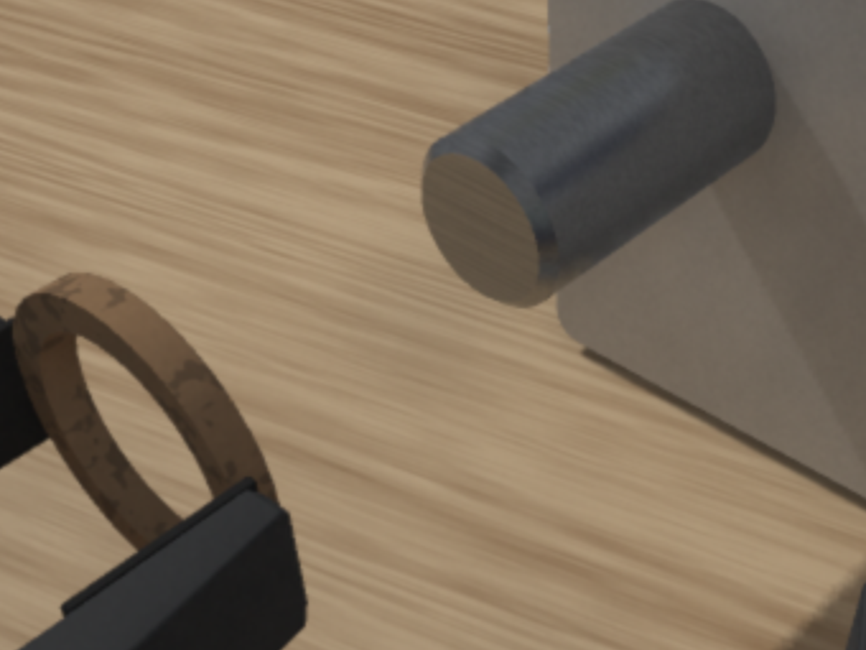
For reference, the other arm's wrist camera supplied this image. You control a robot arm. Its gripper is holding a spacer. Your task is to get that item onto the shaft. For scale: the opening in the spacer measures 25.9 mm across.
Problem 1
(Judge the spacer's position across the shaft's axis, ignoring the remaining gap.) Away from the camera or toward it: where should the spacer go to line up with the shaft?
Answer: Toward it
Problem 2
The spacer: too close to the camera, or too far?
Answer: Too far
